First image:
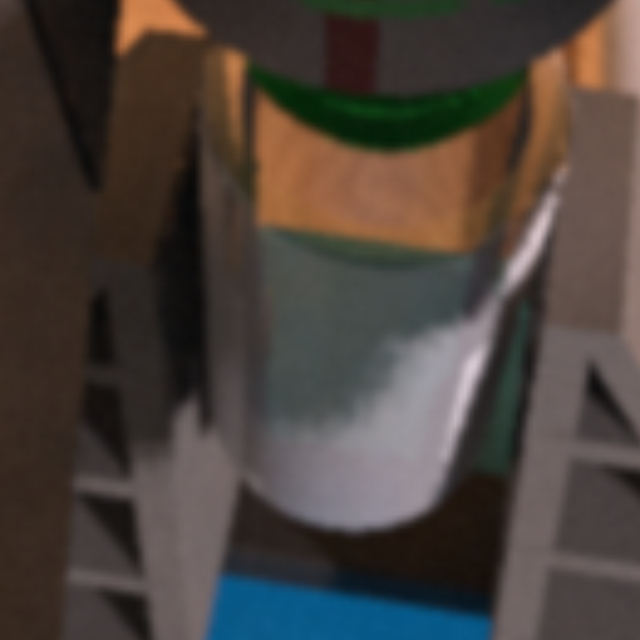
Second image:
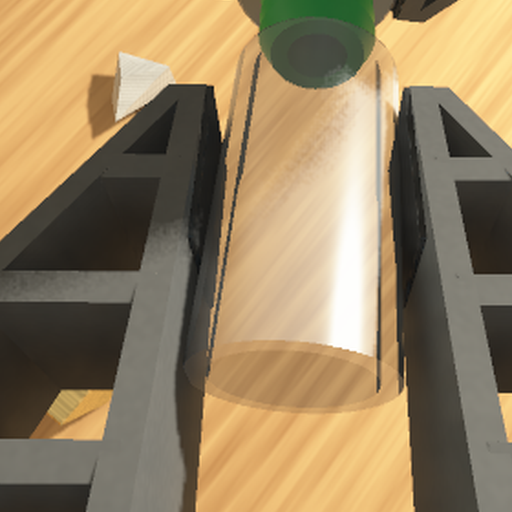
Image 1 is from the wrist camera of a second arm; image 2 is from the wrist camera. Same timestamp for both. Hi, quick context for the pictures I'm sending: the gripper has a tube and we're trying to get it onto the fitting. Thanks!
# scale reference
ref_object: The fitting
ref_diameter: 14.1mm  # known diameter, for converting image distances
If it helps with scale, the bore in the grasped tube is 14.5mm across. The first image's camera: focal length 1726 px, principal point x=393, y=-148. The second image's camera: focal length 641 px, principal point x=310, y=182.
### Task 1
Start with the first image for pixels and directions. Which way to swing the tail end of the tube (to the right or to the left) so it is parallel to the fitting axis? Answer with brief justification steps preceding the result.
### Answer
Leading end at x=388, y=93
30 mm back along its center line: x=355, y=352
If it were straight, that would be at x=383, y=357
The difference has a component of 28.1 px to the left
At about 16.12 px/mm, that's 28.1 / 16.12 = 1.7 mm
Its tail end leans asin(1.7 / 30) = 3° that way, so its leading end points to the right
Final answer: Right
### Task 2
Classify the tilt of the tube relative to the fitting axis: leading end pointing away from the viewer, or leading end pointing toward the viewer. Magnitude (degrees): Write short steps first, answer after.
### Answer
Leading end at x=388, y=93
30 mm back along its center line: x=355, y=352
If it were straight, that would be at x=383, y=357
The difference has a component of 4.5 px away from the viewer
At about 15.29 px/mm, that's 4.5 / 15.29 = 0.3 mm
Its tail end leans asin(0.3 / 30) = 1° that way, so its leading end points toward the viewer
Final answer: Toward, 1 deg
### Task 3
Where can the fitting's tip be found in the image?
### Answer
x=389, y=53
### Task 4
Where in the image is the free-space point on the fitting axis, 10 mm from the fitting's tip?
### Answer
x=387, y=162
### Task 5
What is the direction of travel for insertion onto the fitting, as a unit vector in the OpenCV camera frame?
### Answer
[0.01, -0.65, -0.76]
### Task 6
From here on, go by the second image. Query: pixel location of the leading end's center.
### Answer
x=317, y=78
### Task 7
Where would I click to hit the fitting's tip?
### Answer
x=317, y=56
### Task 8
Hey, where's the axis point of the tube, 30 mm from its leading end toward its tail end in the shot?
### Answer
x=297, y=327
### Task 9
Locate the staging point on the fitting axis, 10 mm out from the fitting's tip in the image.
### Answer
x=317, y=121
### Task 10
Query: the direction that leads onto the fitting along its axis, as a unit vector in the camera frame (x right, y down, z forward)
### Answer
[0.00, -0.82, 0.58]
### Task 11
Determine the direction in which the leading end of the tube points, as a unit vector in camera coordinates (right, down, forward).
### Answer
[0.06, -0.82, 0.57]
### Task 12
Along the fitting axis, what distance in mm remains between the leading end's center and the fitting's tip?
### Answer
3.5 mm
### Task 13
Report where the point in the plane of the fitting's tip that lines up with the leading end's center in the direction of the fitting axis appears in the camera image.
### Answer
x=317, y=56
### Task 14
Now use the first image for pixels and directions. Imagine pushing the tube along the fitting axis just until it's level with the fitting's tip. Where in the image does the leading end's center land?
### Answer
x=388, y=52
